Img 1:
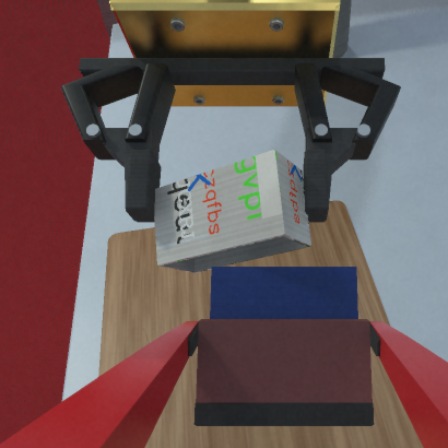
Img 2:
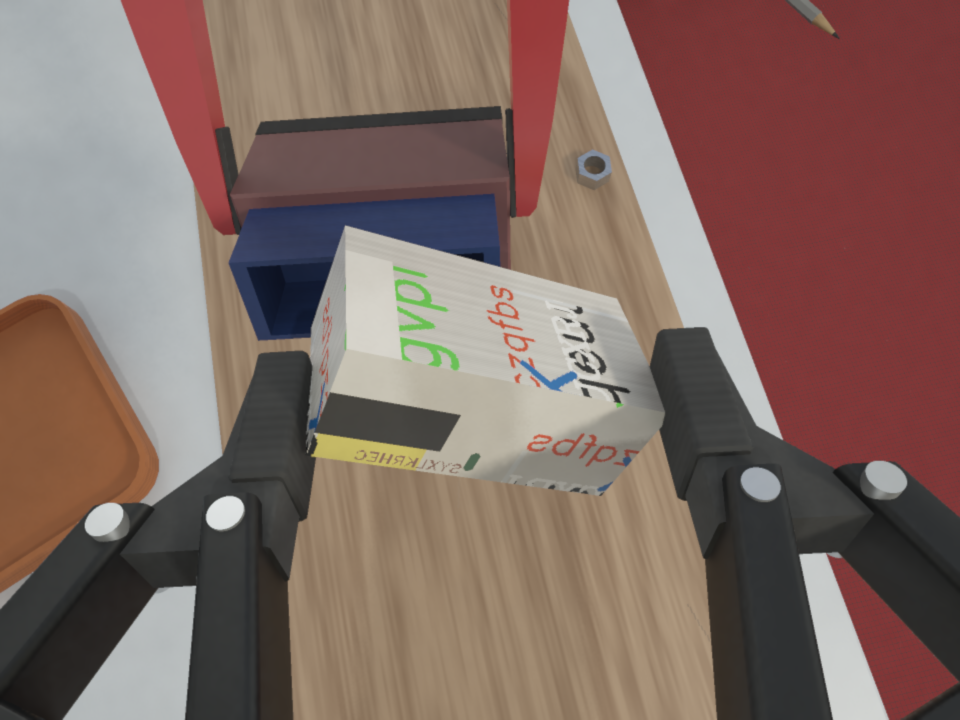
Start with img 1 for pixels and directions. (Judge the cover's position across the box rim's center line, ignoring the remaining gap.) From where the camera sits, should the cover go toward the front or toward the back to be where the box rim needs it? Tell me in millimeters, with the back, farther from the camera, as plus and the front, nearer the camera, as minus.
-1.2 mm
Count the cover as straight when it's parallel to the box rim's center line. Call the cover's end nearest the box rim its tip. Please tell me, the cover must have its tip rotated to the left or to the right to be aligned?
To the left.
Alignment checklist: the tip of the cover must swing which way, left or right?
left
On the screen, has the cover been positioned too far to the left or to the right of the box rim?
It has been positioned too far to the left.
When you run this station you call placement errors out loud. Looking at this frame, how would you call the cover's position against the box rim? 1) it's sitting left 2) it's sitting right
1
